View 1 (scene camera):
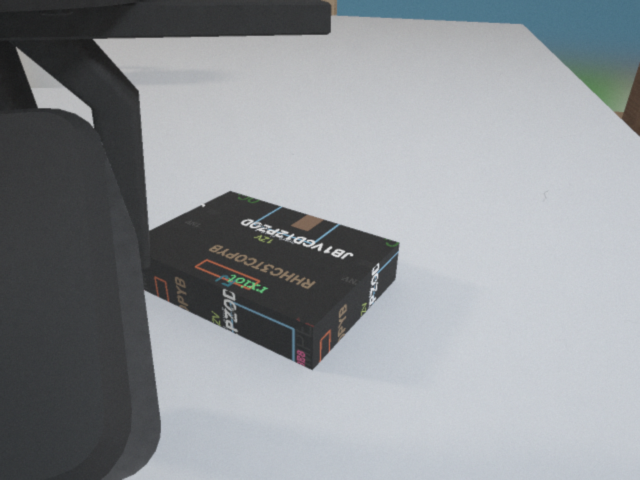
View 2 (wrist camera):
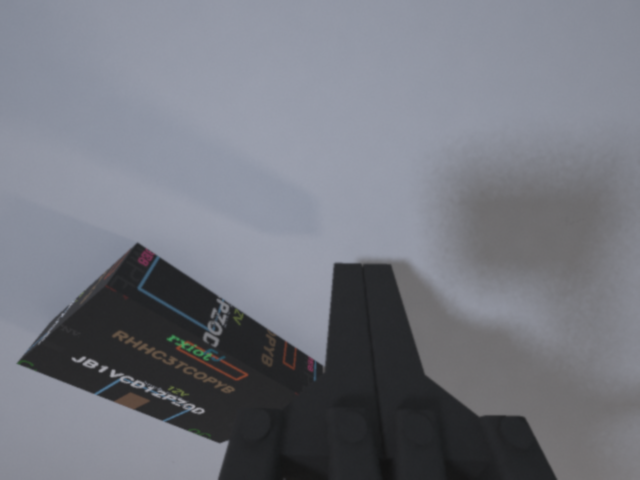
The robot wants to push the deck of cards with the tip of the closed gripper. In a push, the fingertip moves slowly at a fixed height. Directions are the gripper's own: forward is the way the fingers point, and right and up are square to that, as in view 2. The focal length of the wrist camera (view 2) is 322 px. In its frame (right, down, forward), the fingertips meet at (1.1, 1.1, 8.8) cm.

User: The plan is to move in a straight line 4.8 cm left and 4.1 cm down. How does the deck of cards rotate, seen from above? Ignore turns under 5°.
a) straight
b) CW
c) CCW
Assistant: a
